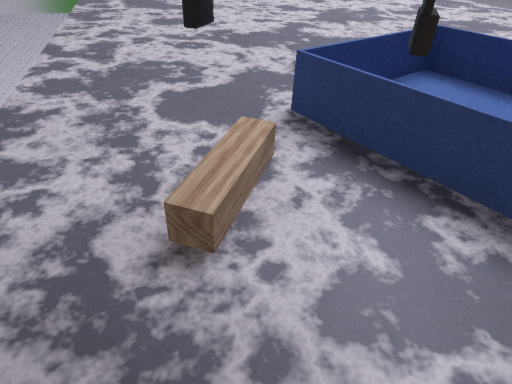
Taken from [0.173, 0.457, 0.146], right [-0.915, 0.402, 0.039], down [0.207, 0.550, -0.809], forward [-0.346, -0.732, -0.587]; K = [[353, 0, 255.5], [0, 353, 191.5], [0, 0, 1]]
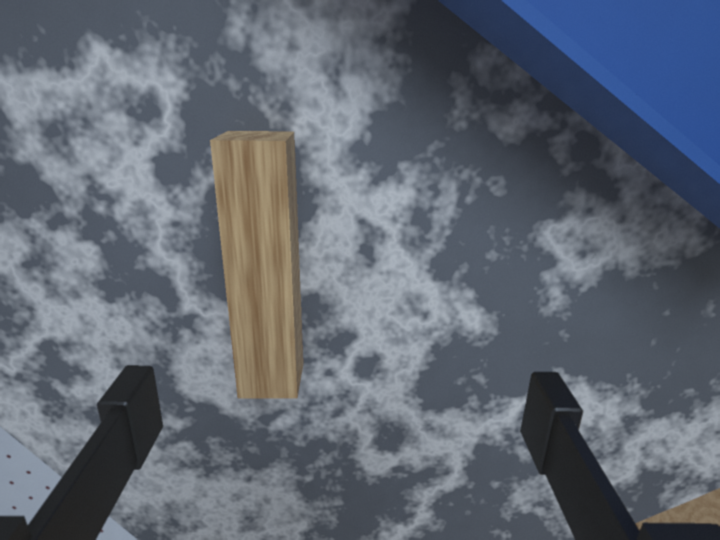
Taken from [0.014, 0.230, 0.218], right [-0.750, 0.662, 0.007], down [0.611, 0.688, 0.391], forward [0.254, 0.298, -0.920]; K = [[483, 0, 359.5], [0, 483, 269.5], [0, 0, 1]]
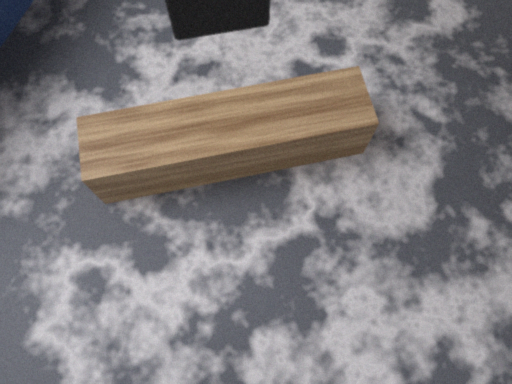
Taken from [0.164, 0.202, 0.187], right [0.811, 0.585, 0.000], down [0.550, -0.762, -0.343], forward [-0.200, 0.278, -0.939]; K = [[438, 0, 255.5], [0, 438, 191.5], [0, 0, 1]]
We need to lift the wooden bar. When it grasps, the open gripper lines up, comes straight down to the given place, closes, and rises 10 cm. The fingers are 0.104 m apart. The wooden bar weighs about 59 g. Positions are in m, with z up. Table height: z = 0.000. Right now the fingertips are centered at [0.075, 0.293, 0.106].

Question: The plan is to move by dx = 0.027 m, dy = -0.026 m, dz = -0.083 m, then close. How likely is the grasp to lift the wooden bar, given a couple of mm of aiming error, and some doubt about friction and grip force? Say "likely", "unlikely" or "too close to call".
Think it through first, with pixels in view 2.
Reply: Open fingertips: [142, 275] and [379, 279]
Their height above the table: 0.023 m
Way in: clear.
The fingers overlap it by 0.006 m from their tips.
Width at the pads: 0.028 m
Once gripped, the pads press on it head-on.
Weight: about 59 g
Center of mass: [264, 271], 0.001 m horizontally from the middle of where it's gripped
The pads can hold that.
Answer: likely
